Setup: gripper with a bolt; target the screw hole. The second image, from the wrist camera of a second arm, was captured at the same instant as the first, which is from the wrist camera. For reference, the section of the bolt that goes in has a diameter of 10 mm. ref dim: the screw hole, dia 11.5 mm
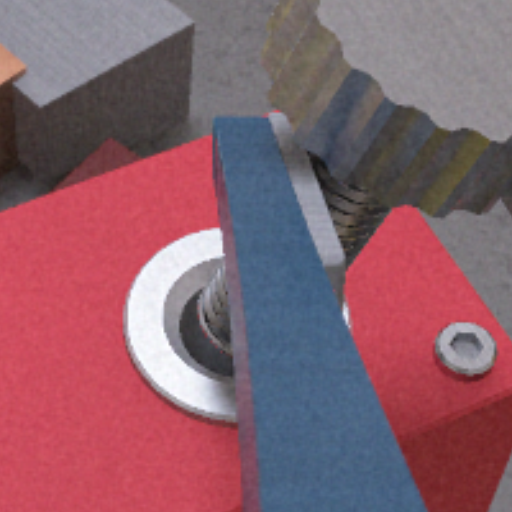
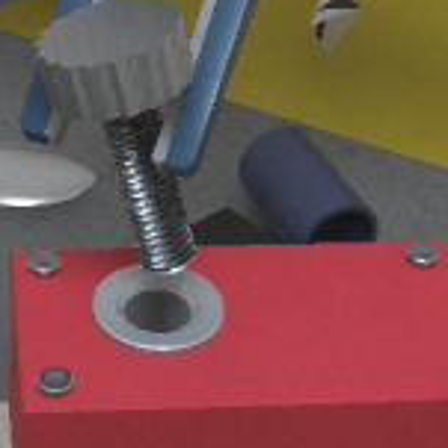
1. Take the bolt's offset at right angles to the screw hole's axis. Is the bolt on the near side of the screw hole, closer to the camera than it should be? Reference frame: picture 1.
Yes
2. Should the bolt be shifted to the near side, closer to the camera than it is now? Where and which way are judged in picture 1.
No
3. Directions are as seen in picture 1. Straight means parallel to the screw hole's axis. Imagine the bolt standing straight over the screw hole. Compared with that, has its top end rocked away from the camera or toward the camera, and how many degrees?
Away from the camera, 3 degrees.
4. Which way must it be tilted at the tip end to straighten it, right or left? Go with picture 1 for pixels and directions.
right
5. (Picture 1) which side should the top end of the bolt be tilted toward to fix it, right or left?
left
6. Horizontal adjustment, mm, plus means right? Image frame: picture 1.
-1 mm
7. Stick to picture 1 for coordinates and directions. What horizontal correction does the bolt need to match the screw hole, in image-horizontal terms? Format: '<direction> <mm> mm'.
left 1 mm
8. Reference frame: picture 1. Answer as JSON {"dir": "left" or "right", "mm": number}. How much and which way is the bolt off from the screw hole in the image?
{"dir": "right", "mm": 1}
